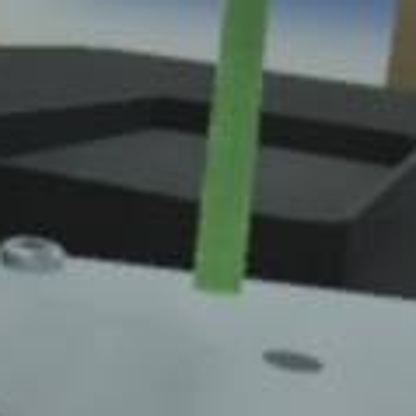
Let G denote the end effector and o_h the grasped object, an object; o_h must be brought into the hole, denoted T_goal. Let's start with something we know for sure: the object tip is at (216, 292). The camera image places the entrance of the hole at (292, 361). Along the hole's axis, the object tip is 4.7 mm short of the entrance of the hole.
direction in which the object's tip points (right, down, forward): [-0.14, 0.95, -0.29]
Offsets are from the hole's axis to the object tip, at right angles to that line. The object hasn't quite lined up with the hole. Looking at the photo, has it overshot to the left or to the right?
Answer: It has overshot to the left.
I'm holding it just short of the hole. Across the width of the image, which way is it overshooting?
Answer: To the left.
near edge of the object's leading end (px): (215, 289)
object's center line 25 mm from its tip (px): (245, 18)
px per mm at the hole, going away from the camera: 3.7
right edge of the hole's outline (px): (324, 367)
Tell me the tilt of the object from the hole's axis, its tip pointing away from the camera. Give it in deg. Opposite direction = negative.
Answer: -21
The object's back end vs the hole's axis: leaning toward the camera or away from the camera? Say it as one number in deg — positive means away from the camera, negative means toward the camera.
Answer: 21
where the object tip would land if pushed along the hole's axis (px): (209, 345)
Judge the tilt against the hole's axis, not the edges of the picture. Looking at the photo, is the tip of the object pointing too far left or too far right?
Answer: It's pointing too far right.
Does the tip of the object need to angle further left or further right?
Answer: Further left
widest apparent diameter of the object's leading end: 49 px
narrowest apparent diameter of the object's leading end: 5 px
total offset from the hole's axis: 7 mm
